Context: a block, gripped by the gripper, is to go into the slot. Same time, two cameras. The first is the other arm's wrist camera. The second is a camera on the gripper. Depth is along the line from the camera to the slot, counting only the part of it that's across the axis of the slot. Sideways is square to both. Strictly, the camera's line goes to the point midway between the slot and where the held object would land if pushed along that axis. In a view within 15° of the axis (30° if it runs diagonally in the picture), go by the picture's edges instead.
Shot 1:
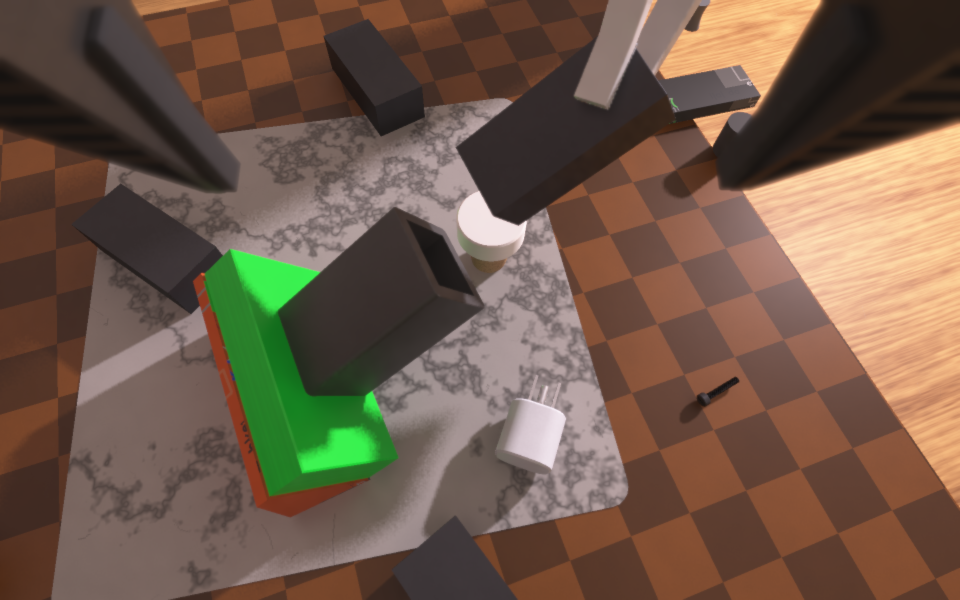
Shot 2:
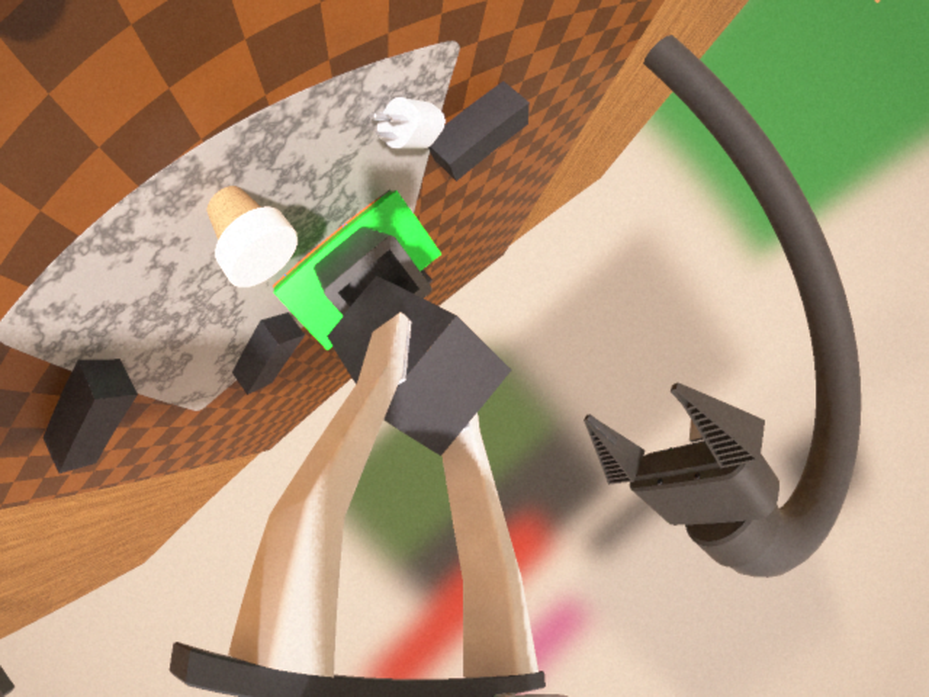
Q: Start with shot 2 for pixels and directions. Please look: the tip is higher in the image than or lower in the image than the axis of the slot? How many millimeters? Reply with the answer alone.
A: Lower, 6.8 mm

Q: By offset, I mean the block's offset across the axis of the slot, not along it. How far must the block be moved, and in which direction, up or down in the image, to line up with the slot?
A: 6.8 mm up

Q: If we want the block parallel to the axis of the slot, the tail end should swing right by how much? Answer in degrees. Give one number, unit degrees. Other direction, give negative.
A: -4

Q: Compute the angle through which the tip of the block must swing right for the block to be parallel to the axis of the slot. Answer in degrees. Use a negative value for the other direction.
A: 4

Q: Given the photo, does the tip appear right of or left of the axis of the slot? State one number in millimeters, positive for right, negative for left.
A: -12.3

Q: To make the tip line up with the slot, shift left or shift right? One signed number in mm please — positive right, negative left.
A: 12.3

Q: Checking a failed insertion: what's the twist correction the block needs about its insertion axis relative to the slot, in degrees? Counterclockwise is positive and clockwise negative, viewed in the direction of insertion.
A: -9°

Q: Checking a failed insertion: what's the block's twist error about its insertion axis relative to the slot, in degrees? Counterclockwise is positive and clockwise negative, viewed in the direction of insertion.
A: 9°

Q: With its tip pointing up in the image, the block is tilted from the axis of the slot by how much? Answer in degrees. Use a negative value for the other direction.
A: -2

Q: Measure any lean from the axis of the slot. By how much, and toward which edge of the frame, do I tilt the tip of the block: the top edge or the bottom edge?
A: 2° toward the top edge

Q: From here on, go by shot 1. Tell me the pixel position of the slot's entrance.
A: (441,258)

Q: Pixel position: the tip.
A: (487,188)

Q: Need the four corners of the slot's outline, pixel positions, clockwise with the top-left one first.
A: (405,219), (442,235), (474,296), (439,285)

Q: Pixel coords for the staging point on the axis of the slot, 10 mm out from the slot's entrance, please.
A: (456,245)

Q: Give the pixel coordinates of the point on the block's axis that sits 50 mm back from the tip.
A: (581,119)

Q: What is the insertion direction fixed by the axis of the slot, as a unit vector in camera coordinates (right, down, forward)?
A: [-0.75, 0.56, 0.34]

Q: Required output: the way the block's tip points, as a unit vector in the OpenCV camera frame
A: [-0.78, 0.50, 0.37]

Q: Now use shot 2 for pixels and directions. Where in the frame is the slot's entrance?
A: (379,290)

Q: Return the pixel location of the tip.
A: (373,324)

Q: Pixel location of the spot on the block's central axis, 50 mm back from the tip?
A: (410,357)

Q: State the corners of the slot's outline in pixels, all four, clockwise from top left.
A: (337,292), (390,249), (419,288), (370,330)

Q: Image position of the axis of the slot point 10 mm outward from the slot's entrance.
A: (383,294)

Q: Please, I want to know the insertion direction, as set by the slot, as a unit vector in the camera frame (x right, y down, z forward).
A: [-0.41, -0.37, 0.83]

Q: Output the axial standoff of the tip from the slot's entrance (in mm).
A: 36.0 mm

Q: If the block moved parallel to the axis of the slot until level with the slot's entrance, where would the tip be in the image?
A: (359,305)

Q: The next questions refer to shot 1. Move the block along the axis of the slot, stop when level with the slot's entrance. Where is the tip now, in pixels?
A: (430,236)
